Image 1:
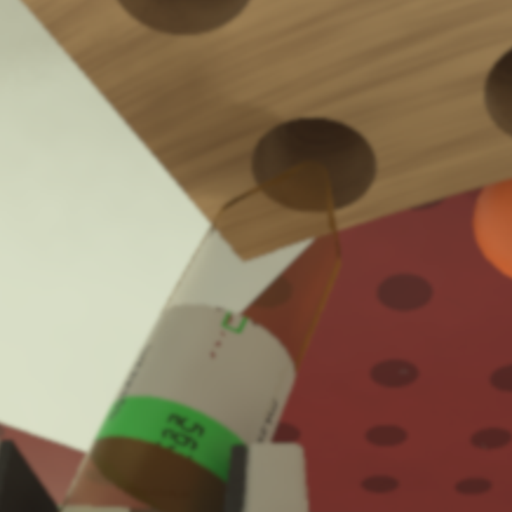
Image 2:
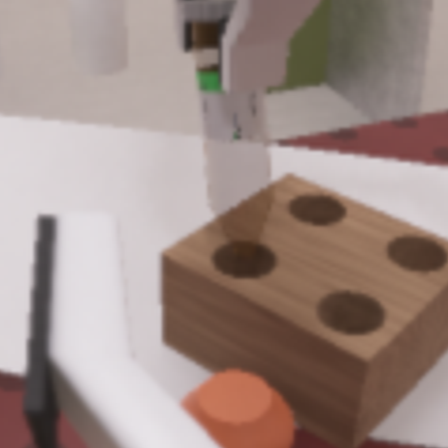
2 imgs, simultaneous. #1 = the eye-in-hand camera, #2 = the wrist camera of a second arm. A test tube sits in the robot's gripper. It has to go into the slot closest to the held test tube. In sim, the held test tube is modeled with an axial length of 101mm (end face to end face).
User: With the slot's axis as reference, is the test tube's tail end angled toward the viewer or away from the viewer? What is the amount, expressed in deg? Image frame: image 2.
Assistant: away, 13.7°
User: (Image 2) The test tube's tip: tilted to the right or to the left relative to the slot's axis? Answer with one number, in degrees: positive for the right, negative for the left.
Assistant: 6.4
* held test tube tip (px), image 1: (313, 172)
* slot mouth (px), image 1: (313, 167)
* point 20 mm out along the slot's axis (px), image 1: (308, 232)
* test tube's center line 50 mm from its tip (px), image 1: (222, 356)
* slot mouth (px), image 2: (244, 259)
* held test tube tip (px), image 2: (244, 255)
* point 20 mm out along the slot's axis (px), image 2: (246, 216)
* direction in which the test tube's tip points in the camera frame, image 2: [0.10, 0.94, 0.33]
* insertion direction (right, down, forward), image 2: [0.02, 0.83, 0.55]
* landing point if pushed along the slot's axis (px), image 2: (244, 259)
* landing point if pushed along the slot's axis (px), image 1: (314, 167)
